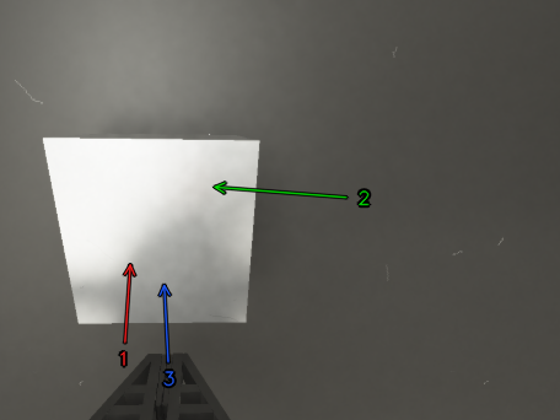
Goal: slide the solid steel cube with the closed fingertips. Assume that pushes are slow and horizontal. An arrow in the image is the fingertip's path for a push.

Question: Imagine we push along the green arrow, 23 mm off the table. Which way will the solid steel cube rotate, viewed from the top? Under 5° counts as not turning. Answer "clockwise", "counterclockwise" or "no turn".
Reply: counterclockwise
